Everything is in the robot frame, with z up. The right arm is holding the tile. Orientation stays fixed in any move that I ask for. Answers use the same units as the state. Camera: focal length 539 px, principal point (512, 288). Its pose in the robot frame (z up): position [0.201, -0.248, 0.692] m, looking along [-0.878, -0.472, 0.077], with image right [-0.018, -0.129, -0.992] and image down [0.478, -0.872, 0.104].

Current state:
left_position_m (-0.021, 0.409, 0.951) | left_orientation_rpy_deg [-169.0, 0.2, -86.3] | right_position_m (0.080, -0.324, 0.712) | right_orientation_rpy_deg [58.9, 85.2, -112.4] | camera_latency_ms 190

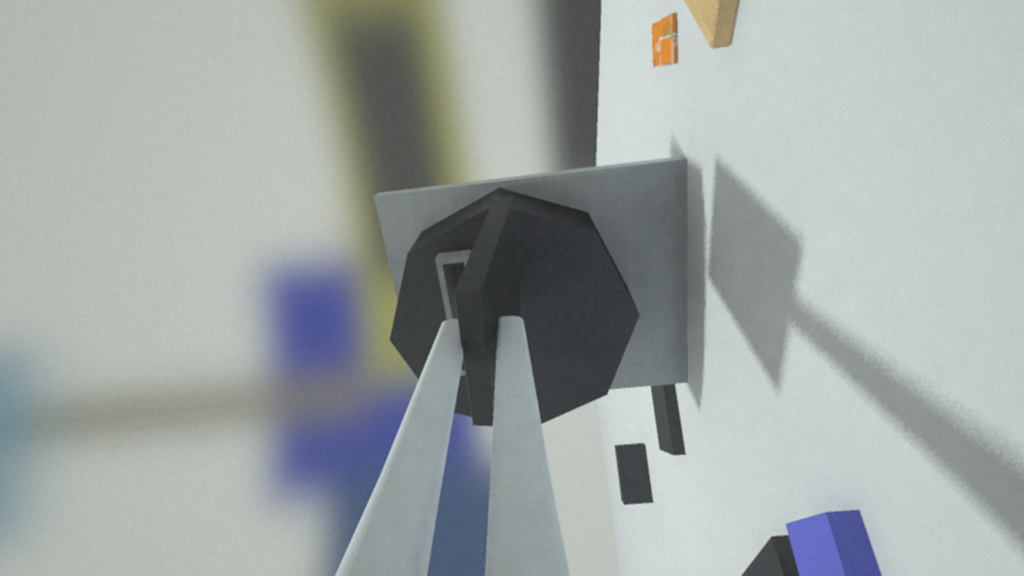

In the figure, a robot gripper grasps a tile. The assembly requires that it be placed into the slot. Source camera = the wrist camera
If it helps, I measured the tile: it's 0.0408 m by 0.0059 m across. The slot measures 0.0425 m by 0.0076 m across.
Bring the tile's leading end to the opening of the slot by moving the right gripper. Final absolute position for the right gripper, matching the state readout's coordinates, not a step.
(0.078, -0.348, 0.732)
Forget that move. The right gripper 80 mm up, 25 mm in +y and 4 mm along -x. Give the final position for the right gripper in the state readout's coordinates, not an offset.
(0.076, -0.299, 0.792)
